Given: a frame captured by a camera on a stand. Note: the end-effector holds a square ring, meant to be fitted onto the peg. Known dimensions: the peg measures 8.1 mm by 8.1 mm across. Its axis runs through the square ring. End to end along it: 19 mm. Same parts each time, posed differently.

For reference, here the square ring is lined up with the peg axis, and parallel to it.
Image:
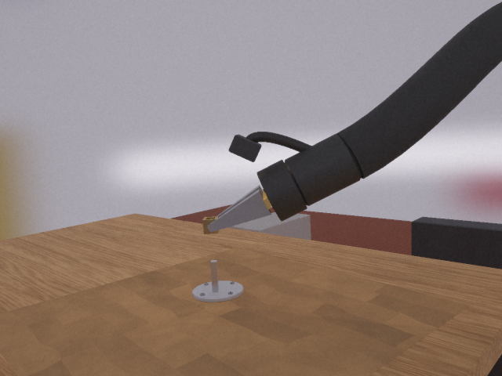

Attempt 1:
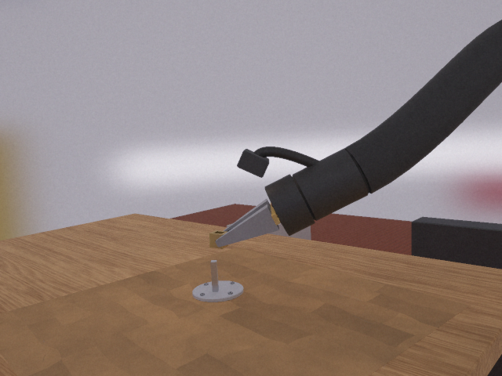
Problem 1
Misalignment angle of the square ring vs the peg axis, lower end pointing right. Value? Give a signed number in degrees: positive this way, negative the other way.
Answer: -5
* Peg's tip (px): (213, 260)

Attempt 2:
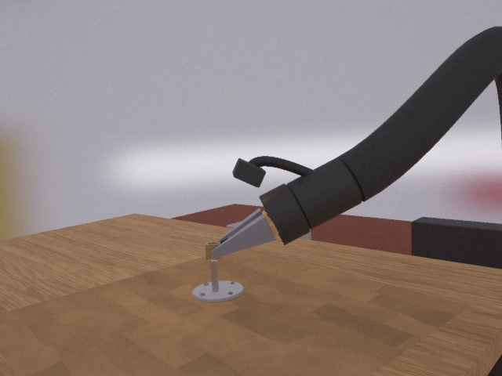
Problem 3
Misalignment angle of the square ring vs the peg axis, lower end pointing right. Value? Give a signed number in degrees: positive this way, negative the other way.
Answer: -1
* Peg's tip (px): (213, 260)

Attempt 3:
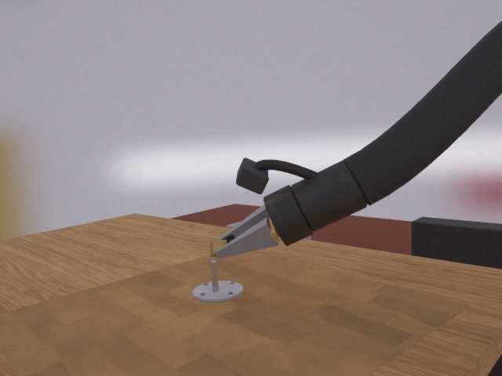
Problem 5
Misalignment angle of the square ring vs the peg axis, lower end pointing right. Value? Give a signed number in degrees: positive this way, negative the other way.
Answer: -3
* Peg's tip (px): (213, 260)
